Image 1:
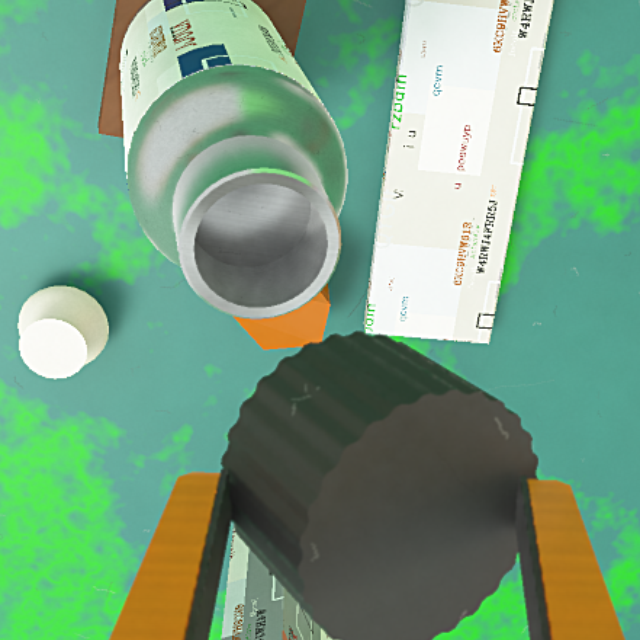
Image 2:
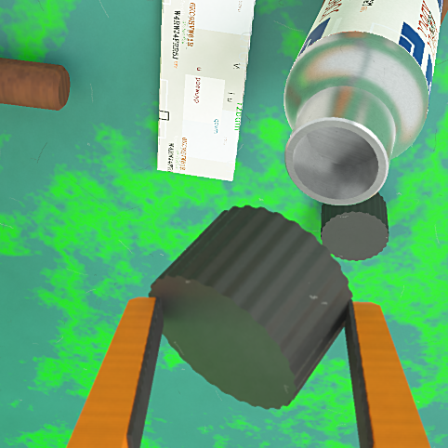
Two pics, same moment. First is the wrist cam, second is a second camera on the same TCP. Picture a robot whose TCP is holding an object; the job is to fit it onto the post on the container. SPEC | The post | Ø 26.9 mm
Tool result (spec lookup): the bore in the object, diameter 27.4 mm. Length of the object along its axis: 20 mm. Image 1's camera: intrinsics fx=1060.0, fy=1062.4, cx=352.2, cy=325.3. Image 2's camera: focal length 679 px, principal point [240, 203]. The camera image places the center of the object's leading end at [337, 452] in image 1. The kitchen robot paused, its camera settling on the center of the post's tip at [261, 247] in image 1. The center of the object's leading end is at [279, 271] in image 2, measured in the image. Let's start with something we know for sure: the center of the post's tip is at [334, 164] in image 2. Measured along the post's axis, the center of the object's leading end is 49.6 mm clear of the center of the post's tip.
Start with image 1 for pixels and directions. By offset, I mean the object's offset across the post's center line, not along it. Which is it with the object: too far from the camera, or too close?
Too far from the camera, 7.4 mm.

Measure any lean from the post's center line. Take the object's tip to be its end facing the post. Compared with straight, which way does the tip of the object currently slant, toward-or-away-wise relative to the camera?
Away from the camera

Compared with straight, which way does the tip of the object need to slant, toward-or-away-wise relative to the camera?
Toward the camera

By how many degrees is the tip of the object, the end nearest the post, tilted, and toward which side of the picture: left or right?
20° to the left

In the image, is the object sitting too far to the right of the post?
Yes

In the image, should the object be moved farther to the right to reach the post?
No
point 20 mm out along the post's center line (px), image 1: [279, 302]
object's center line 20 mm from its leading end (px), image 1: [425, 524]
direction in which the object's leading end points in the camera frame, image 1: [-0.50, -0.31, 0.81]
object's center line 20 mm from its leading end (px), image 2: [219, 344]
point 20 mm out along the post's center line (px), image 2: [320, 211]
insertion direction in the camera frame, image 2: [0.28, -0.59, 0.76]
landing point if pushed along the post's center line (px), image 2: [325, 139]
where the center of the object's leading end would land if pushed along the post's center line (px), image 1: [280, 284]
